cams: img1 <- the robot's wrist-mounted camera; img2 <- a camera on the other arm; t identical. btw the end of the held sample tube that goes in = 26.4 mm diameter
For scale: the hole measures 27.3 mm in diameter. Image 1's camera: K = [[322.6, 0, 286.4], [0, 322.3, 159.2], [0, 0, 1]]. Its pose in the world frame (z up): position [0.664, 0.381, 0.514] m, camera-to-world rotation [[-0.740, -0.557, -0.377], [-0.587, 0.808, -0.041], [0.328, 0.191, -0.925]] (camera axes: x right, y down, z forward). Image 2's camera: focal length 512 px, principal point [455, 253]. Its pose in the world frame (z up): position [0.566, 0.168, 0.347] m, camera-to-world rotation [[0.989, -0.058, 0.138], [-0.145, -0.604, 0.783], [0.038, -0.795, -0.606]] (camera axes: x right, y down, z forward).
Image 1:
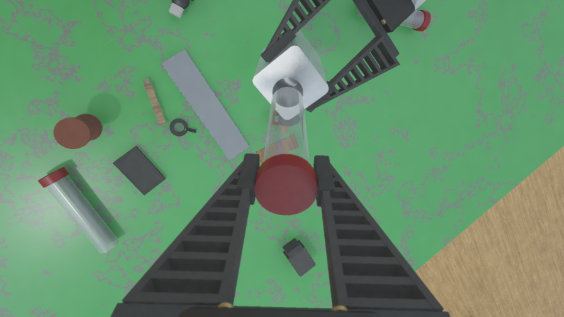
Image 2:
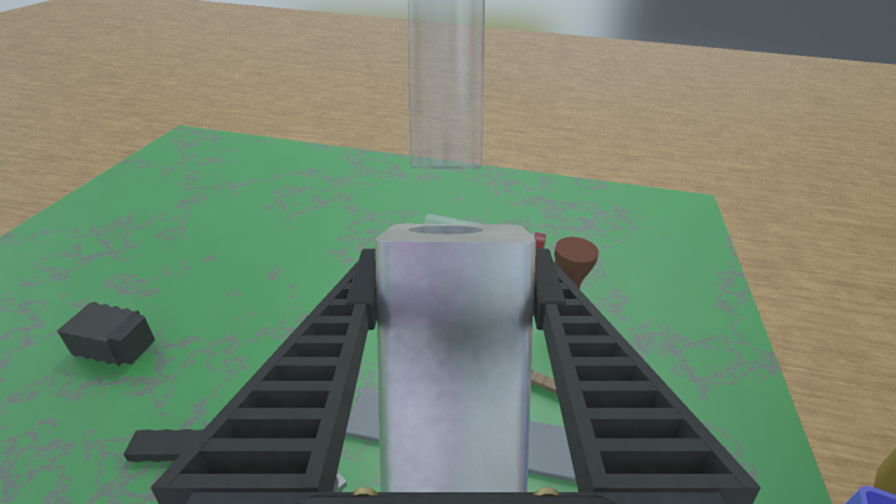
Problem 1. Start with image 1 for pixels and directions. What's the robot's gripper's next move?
It's lined up and straight, so slide it straight in.
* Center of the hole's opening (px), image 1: [287, 92]
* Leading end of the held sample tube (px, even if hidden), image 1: [287, 101]
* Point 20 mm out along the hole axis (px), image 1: [287, 101]
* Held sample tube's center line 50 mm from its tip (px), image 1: [287, 128]
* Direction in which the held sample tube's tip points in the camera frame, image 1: [0.01, -0.52, 0.85]
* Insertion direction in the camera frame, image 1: [0.01, -0.52, 0.85]
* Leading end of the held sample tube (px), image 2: [446, 169]
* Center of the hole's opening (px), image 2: [445, 229]
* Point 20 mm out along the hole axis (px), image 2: [446, 174]
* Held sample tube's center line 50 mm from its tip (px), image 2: [446, 20]
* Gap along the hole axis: 21.8 mm
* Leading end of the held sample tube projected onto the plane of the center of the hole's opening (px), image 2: [446, 229]
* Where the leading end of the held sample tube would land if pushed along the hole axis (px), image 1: [287, 92]
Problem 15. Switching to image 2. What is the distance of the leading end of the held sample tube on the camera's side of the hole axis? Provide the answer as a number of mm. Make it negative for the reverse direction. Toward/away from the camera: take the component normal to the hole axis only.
0.1
